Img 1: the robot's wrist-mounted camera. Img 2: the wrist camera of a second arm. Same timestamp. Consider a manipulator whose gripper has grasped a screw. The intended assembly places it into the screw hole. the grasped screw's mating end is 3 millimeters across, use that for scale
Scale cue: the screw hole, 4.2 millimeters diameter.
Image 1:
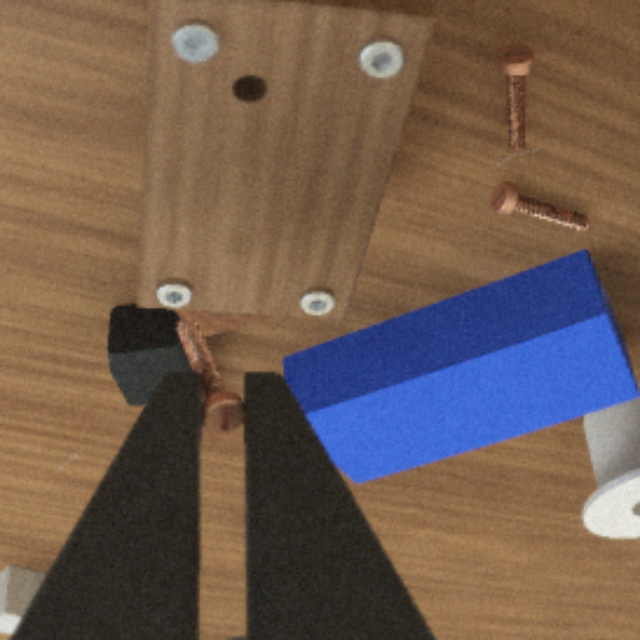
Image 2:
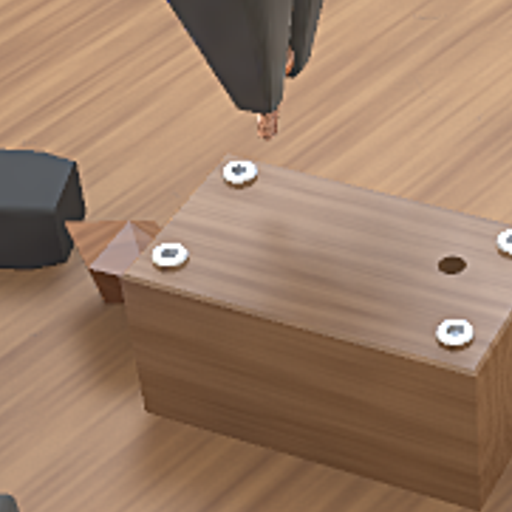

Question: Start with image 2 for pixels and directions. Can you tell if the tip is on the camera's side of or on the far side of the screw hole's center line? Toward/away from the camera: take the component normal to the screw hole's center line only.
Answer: Far side
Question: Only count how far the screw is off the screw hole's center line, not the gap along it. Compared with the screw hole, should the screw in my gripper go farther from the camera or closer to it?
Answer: It should go closer to the camera.
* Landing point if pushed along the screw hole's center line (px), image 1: (188, 260)
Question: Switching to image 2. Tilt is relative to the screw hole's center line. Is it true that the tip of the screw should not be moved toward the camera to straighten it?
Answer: No
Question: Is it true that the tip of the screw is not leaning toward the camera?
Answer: Yes
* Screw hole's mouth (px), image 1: (249, 88)
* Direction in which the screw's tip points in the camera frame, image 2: [-0.13, 0.43, 0.90]
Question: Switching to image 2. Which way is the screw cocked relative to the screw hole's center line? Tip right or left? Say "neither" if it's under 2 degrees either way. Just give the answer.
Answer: Left
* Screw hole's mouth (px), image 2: (452, 265)
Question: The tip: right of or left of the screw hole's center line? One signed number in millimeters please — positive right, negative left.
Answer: -26
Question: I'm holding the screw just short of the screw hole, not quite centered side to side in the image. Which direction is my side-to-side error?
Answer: Leftward.
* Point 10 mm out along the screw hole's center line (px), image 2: (449, 210)
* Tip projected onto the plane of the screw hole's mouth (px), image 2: (274, 194)
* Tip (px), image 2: (266, 131)
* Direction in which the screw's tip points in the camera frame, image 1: [-0.27, -0.61, 0.75]
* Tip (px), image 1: (186, 325)
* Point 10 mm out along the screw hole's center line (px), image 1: (251, 144)
